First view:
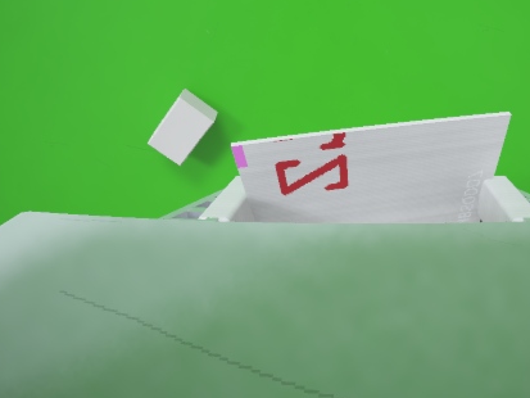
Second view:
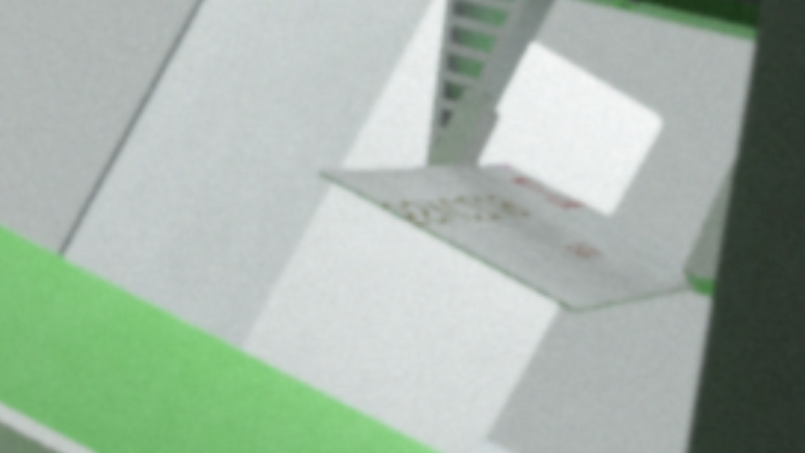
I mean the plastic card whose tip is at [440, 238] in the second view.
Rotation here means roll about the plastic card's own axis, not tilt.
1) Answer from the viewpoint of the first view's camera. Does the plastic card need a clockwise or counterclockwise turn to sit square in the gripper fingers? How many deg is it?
10° clockwise

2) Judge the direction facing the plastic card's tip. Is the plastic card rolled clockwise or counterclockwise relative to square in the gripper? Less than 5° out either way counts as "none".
Clockwise

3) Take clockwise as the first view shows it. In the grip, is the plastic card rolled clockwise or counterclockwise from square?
Counterclockwise

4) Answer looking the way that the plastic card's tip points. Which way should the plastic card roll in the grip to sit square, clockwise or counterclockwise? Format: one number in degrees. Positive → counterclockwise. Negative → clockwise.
-10
